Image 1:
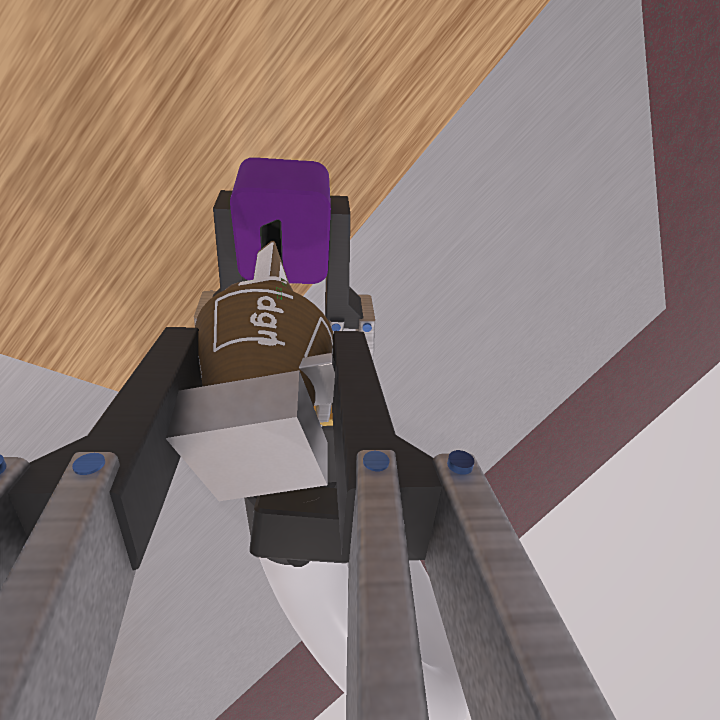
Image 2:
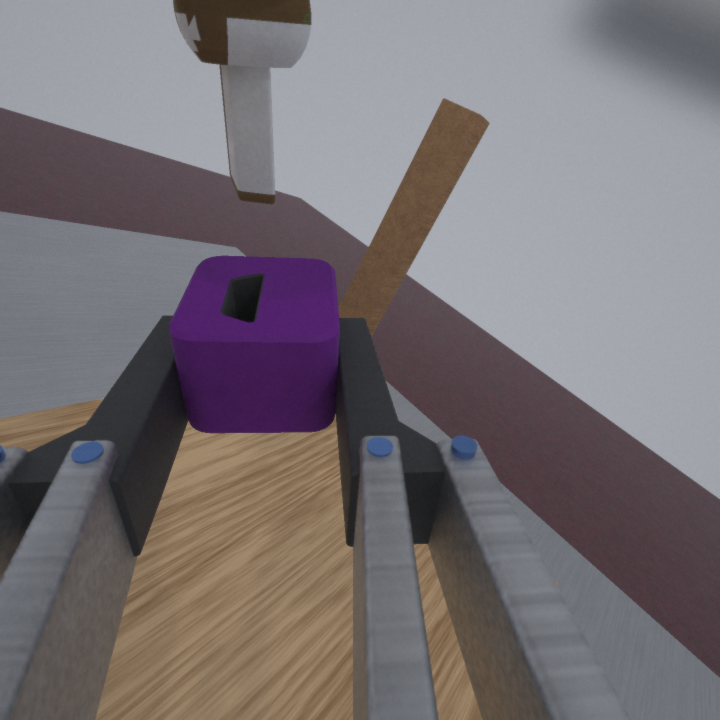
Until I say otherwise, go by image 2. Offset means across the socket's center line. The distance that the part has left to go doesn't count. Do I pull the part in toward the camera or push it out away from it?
Pull it in toward the camera, 5.2 mm.

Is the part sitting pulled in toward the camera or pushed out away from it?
Pushed out away from the camera, 5.2 mm.

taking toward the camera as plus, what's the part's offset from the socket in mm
-5.2 mm

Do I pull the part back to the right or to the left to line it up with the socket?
left

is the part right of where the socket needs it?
yes
